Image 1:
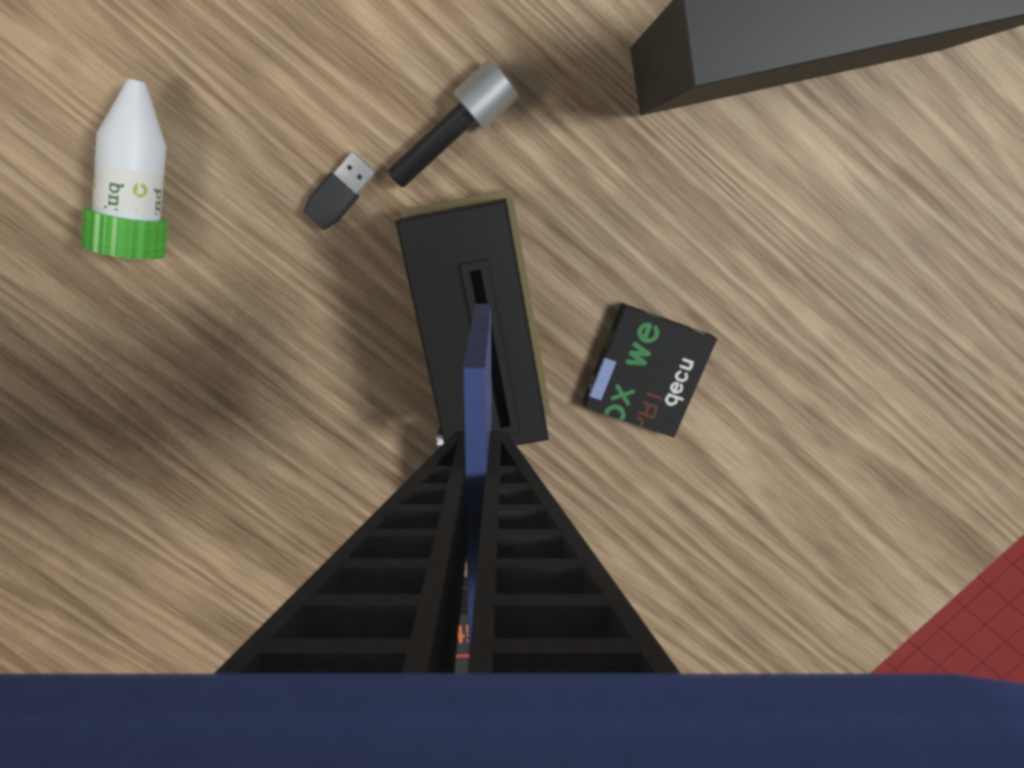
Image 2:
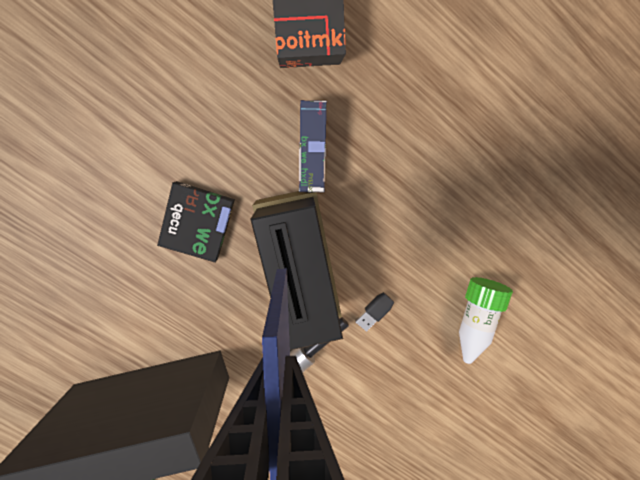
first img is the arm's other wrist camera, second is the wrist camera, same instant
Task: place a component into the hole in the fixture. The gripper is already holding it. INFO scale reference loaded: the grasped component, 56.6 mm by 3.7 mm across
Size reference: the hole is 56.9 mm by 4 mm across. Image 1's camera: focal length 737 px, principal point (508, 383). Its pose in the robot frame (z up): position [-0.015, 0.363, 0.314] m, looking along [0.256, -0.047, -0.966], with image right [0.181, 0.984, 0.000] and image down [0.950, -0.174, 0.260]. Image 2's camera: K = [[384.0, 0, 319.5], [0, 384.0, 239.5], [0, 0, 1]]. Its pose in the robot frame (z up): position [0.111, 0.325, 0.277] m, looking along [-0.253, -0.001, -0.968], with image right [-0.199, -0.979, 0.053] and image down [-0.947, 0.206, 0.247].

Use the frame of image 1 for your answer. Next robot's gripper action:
Turn the component 10° counterclockwise, as seen from its rear end. Then push it straight in.
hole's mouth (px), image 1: (490, 351)
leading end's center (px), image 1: (484, 414)
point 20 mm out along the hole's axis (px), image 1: (489, 364)
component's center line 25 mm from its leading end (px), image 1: (481, 451)
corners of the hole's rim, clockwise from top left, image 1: (469, 271), (480, 269), (511, 426), (500, 428)
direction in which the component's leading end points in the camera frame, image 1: [-0.01, -0.29, 0.96]
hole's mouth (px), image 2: (289, 275)
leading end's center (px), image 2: (284, 336)
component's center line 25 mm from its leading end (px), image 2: (281, 370)
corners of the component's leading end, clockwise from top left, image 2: (276, 268), (286, 268), (291, 398), (283, 398)
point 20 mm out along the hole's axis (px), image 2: (288, 288)
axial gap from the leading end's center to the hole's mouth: 72.8 mm
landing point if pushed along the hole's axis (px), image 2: (289, 275)
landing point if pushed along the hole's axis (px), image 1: (490, 351)
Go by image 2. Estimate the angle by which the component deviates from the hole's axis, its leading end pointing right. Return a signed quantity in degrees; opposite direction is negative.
+1
